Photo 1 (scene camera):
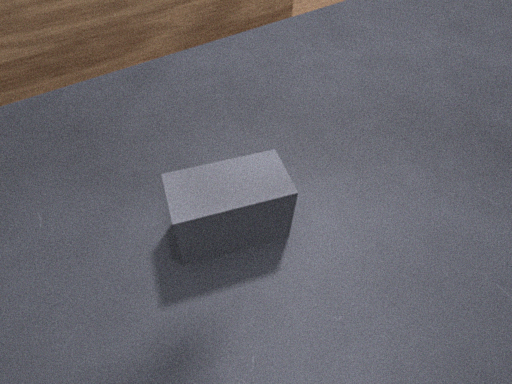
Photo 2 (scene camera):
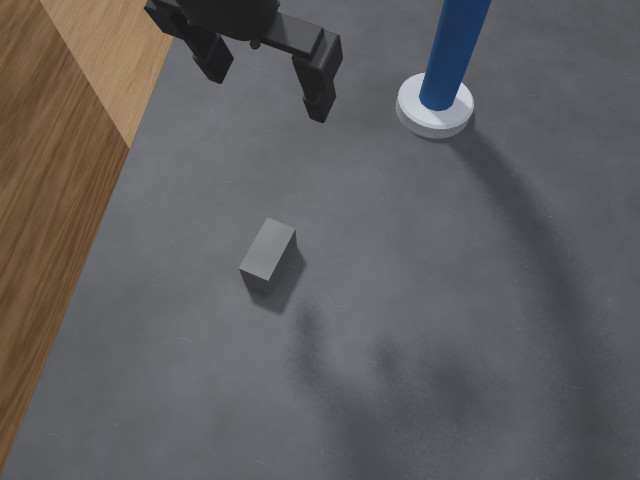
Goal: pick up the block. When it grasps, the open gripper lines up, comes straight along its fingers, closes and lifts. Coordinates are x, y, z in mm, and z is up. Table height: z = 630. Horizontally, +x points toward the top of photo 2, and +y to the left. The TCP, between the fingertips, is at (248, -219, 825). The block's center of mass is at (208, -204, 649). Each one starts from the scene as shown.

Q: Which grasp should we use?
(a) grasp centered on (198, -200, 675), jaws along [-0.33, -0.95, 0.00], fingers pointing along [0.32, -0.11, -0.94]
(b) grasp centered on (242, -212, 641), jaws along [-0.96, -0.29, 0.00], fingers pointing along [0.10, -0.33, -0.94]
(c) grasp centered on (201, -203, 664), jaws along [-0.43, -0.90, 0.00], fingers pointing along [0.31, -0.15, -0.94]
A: (c)

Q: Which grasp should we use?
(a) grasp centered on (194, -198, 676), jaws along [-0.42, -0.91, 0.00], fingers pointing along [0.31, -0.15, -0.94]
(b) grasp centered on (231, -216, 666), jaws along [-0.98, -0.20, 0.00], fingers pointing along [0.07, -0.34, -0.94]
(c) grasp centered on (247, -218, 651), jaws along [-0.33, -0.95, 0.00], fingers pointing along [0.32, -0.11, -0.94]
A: (c)

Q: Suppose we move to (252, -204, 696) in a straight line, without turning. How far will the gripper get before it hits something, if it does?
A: All the way

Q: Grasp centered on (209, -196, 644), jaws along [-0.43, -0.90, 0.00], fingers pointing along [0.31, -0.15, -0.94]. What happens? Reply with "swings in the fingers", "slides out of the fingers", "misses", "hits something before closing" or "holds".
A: holds

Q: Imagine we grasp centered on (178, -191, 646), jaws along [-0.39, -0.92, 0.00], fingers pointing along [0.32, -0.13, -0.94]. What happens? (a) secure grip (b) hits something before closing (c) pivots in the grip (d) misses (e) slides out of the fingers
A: a

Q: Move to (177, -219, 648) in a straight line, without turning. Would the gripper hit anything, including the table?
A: Yes

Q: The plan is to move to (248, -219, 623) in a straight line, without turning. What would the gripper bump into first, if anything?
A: The table

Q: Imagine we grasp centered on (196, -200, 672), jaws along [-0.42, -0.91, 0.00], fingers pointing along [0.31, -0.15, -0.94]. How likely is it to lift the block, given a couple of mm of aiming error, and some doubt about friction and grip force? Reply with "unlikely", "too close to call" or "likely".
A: too close to call

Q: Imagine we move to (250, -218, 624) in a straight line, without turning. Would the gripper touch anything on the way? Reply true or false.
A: true

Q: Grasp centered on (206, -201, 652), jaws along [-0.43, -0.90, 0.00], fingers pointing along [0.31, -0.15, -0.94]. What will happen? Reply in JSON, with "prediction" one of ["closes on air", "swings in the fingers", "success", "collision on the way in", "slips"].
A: {"prediction": "success"}

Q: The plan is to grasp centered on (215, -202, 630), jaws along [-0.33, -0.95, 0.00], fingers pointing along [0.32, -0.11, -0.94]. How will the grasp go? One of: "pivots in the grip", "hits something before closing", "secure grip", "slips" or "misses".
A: hits something before closing
